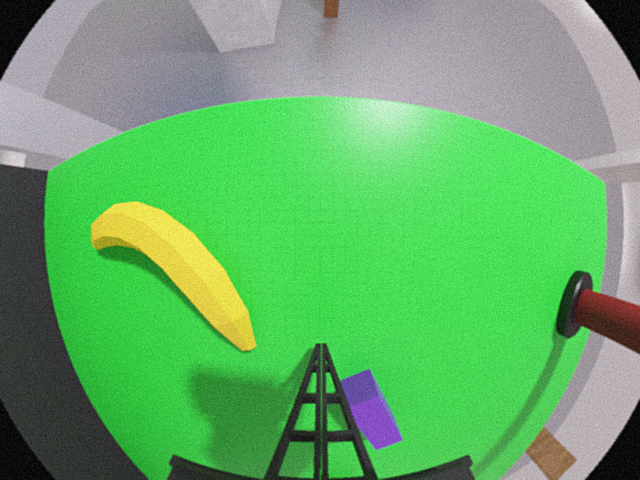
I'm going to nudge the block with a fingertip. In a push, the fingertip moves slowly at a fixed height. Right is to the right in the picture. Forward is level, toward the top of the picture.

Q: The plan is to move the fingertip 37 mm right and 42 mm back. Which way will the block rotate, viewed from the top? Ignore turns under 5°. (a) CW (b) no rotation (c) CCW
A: a

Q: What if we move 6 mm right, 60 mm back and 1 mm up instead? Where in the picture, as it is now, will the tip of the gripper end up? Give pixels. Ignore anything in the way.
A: (328, 407)
